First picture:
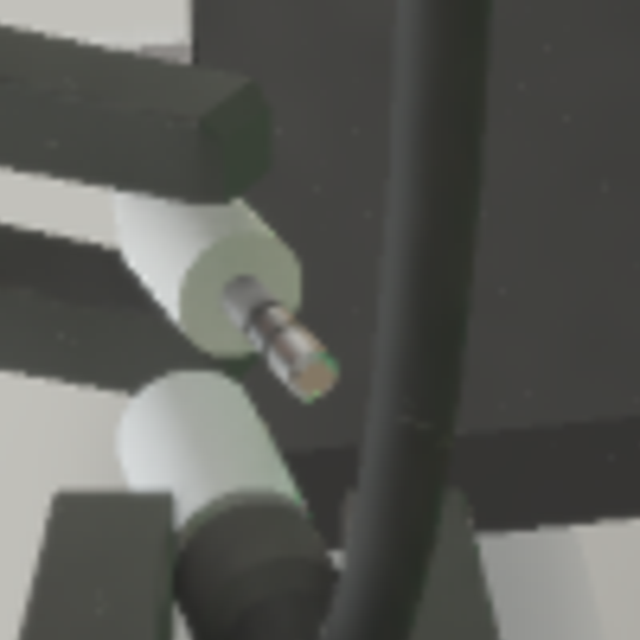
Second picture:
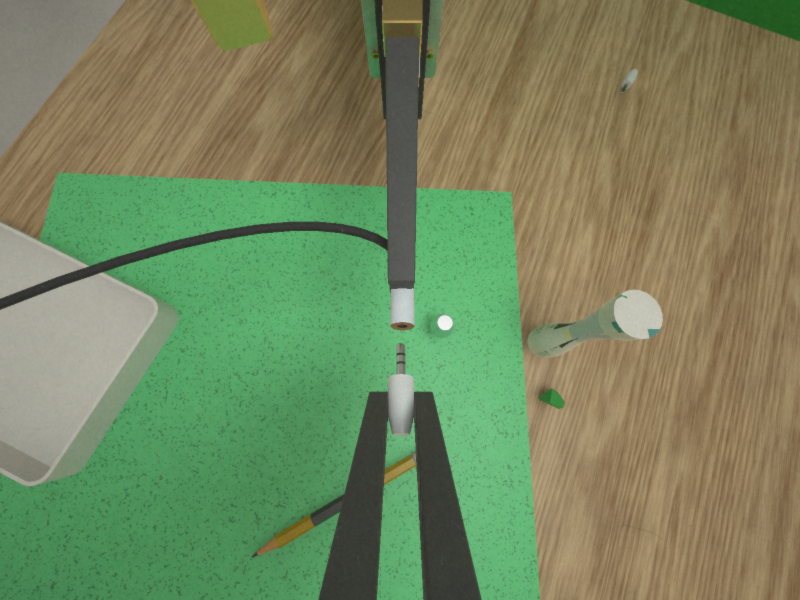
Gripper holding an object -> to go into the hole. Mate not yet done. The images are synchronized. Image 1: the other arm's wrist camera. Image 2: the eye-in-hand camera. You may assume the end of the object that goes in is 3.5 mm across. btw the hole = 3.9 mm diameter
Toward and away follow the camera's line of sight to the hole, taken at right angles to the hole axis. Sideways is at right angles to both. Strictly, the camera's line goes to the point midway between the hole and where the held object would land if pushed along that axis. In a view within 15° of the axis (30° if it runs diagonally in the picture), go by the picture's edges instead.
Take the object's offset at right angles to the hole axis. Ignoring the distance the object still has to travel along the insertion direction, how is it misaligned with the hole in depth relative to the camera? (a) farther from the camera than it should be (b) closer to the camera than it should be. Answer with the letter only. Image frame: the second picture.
a
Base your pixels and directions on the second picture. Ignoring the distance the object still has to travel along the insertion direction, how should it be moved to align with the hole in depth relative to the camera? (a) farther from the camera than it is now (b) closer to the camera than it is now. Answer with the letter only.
b
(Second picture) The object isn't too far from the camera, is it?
Yes, it is.
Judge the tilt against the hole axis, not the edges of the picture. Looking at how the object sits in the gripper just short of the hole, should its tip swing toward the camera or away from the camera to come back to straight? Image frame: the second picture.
Its tip should swing 7° toward the camera.
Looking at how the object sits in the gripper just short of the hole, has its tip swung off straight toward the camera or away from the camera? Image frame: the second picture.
Its tip has swung 7° away from the camera.
